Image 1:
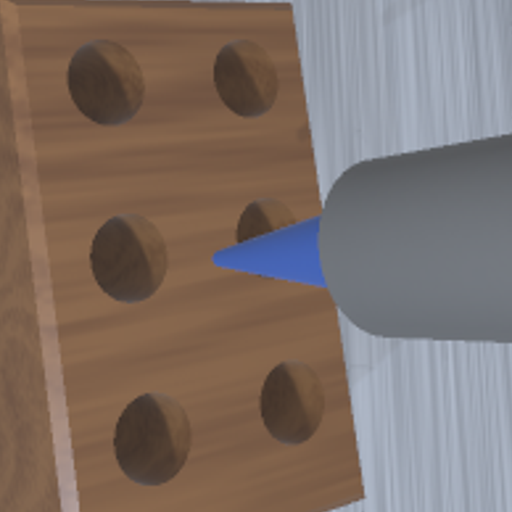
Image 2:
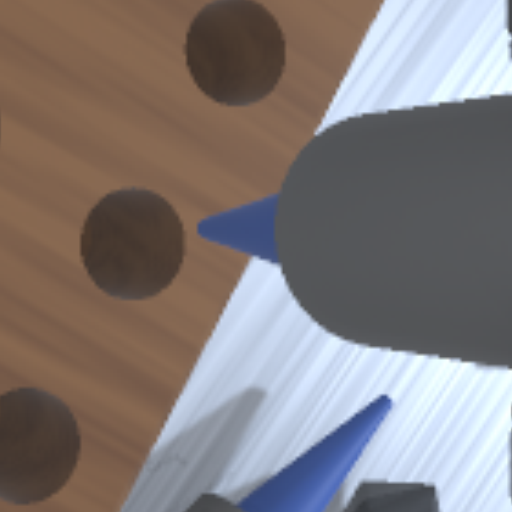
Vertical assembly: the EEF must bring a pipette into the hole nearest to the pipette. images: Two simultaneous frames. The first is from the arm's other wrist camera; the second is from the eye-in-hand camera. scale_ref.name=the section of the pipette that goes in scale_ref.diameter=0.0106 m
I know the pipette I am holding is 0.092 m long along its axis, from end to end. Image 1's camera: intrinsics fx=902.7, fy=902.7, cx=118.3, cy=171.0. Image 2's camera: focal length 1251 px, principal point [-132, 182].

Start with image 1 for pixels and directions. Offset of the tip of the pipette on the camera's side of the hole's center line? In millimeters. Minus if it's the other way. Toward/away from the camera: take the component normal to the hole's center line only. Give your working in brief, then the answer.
Image 1: tip at [219, 258], hole at [129, 257]
Image 2: tip at [206, 228], hole at [133, 244]
Let g be the gap along the axis, d the offset away from image 1's camera, and s the offset downward in image 1
s ≈ 1.2 mm
In image 1 it looks 11.7 mm out along the axis: 0.5 g + 0.87 d - 0.01 s = 11.7
In image 2 it looks 7.2 mm out along the axis: 0.43 g - 0.8 d + 0.43 s = 7.2
Solving: g = 19.6 mm, d = 2.2 mm
Answer: -2.2
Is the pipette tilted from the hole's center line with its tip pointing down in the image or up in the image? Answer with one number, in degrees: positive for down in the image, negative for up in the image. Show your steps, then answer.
Tip at [219, 258]
30 mm back along its center line: [392, 246]
If it were straight, that would be at [388, 244]
The difference has a component of 2.3 px down in the image
At about 9.72 px/mm, that's 2.3 / 9.72 = 0.2 mm
Its rear end leans asin(0.2 / 30) = 0° that way
Answer: 0
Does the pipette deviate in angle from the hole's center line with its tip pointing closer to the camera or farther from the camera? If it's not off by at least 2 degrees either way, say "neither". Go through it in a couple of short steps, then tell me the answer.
If it were straight, the pipette would be seen about 36° from end-on
It's seen about 37° from end-on
Its rear end leans 37 - 36 = 1° farther from the camera, so its tip points closer to the camera
Answer: neither
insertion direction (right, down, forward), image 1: [-0.49, 0.13, 0.86]
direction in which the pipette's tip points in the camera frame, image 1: [-0.50, 0.12, 0.85]
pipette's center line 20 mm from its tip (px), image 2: [316, 229]
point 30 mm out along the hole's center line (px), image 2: [270, 254]
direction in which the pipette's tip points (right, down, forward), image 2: [-0.22, 0.03, 0.98]
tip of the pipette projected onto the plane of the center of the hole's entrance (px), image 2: [124, 225]
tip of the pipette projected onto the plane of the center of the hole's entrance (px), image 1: [143, 265]
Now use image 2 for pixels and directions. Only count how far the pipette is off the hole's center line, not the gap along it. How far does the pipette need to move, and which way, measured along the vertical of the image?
2.2 mm toward the bottom
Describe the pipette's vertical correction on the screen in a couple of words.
Move it down
